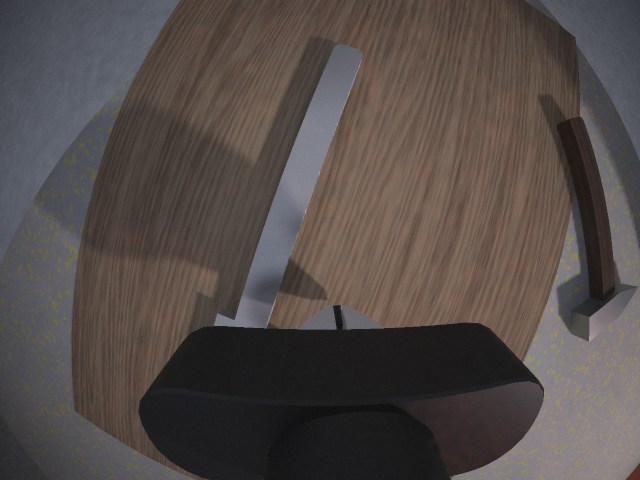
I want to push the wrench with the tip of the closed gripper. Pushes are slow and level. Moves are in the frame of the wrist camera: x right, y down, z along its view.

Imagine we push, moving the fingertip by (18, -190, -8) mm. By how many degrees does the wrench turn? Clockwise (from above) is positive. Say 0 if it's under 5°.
0
